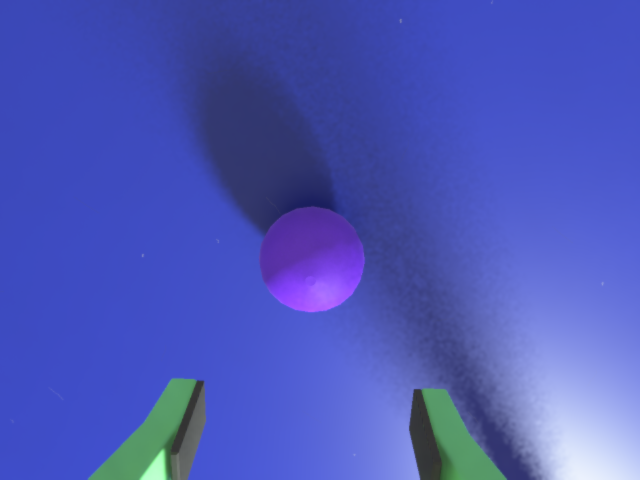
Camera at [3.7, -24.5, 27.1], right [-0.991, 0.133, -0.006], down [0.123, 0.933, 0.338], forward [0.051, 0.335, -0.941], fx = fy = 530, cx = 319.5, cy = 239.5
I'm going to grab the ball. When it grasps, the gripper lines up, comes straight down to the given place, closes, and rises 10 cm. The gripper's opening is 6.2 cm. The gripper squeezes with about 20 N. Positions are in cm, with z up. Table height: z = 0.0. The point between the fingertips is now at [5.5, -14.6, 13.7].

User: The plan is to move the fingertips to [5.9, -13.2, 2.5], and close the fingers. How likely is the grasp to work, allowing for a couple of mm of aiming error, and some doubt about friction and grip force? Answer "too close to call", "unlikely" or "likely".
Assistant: too close to call

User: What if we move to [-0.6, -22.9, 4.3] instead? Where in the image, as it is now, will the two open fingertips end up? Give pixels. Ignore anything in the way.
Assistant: [358, 73] and [508, 80]

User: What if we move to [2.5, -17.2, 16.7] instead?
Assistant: [284, 373] and [553, 384]

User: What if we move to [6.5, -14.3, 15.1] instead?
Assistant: [163, 442] and [384, 451]

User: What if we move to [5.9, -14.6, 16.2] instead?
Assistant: [171, 462] and [411, 471]
